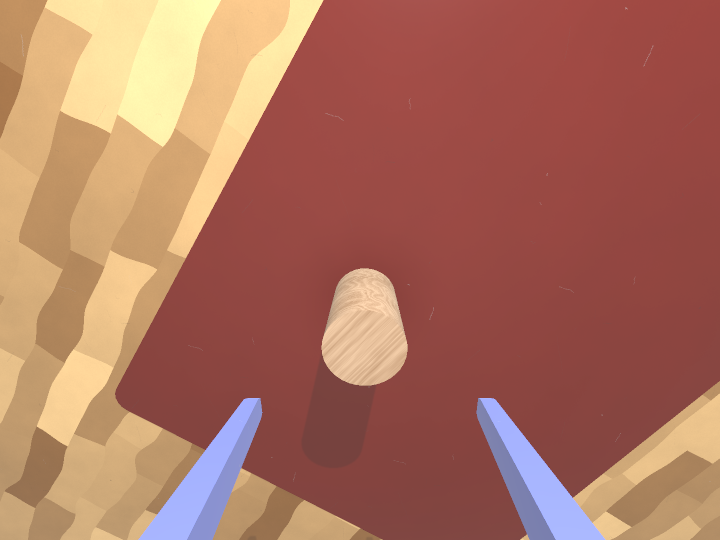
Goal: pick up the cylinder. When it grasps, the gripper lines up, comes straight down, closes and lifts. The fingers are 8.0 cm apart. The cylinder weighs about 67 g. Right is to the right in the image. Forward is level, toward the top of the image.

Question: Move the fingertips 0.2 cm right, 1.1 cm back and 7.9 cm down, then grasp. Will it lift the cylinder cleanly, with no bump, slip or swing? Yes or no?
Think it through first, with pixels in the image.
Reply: Open fingertips: (306, 329) and (434, 328)
Their height above the table: 3.9 cm
Way in: clear.
The fingers overlap it by 3.2 cm from their tips.
Width at the pads: 4.4 cm
Once gripped, the pads press on it head-on.
Weight: about 67 g
Center of mass: (364, 318), 0.5 cm horizontally from the middle of where it's gripped
The pads can hold that.
Answer: Yes

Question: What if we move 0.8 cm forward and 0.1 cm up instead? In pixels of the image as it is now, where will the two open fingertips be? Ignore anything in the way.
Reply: (258, 388) and (480, 388)

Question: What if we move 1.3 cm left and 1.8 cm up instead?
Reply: (201, 444) and (454, 445)

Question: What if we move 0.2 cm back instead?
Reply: (261, 408) and (476, 409)

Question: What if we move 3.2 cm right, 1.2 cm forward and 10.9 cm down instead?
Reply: (355, 280) and (471, 279)
